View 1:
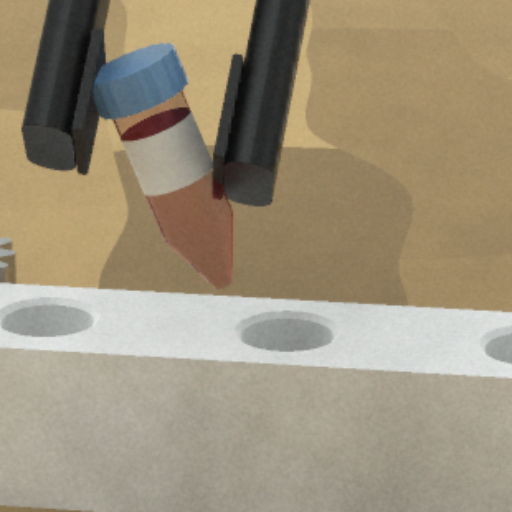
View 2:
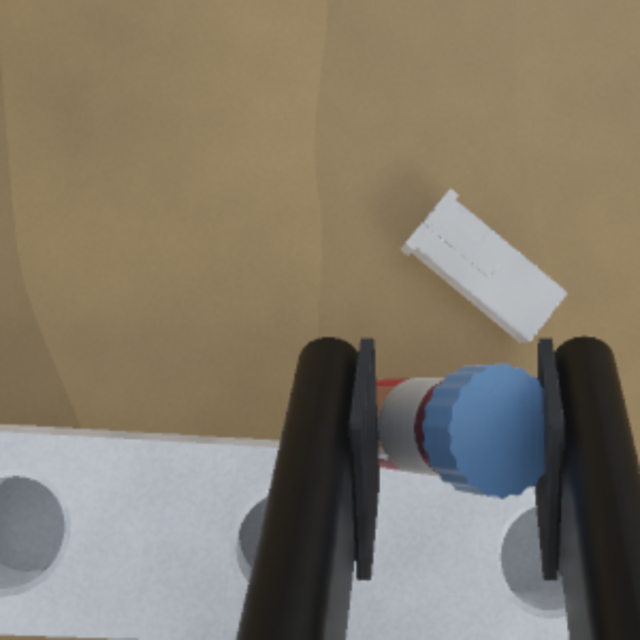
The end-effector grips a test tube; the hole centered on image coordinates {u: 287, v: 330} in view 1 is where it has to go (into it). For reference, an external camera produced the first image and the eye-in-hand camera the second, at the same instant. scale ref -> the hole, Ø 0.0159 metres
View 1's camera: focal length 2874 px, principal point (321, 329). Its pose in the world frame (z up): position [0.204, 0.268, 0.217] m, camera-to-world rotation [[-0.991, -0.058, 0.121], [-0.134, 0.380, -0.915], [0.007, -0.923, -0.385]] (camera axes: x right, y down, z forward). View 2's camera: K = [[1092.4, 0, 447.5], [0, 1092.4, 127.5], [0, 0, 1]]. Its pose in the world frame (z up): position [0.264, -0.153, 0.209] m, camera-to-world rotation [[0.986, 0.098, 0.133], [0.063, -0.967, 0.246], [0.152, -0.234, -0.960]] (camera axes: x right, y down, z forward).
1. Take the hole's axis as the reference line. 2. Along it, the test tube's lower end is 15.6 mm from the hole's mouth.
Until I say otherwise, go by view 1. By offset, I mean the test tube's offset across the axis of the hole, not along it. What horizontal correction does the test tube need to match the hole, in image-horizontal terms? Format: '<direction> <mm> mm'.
right 10.4 mm
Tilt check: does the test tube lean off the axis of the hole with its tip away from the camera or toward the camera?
toward
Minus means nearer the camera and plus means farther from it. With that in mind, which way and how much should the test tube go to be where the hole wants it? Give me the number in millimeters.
+17.9 mm
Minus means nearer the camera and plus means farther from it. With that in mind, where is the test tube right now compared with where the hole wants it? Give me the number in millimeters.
-17.9 mm
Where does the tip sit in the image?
(223, 284)
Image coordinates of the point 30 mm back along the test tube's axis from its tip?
(152, 117)
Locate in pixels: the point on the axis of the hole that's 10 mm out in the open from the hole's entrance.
(287, 275)
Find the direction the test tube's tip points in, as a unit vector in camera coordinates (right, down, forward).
[0.36, 0.87, 0.33]
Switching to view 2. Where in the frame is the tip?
(354, 421)
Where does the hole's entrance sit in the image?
(288, 545)
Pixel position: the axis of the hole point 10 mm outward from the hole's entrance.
(289, 554)
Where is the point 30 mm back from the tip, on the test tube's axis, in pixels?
(461, 427)
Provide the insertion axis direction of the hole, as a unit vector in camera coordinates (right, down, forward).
[-0.15, 0.23, 0.96]
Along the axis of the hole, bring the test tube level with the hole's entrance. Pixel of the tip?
(347, 418)
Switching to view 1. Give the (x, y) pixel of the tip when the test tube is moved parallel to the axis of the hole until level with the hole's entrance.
(224, 373)
